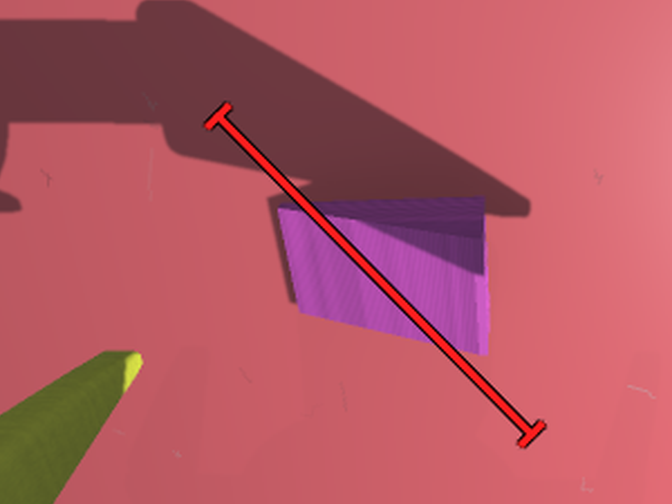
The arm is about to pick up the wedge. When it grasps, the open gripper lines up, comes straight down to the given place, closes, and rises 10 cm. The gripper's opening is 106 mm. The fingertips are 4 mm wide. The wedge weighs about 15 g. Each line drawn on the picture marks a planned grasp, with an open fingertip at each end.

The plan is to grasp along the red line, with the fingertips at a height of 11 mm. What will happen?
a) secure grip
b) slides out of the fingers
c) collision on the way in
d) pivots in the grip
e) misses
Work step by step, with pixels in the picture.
Open fingertips: [218, 116] and [531, 434]
Way in: clear.
The fingers overlap it by 6 mm from their tips.
They meet a corner or a slope.
That's too steep for friction to hold.
Answer: b
